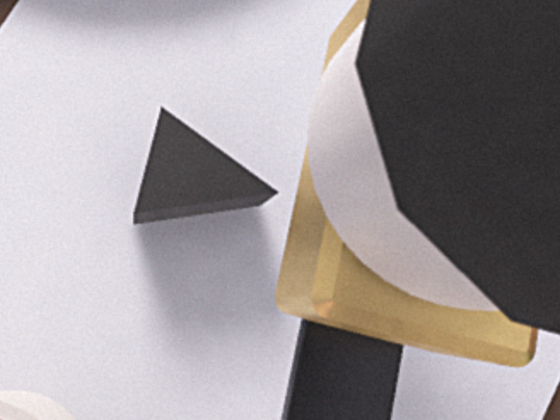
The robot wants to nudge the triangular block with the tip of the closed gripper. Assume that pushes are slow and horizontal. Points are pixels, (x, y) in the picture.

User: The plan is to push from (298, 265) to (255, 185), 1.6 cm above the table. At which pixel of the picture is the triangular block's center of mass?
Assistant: (187, 178)

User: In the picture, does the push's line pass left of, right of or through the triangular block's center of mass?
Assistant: Right of it

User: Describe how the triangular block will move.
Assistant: It slides, and turns counterclockwise by about 30° (seen from above).
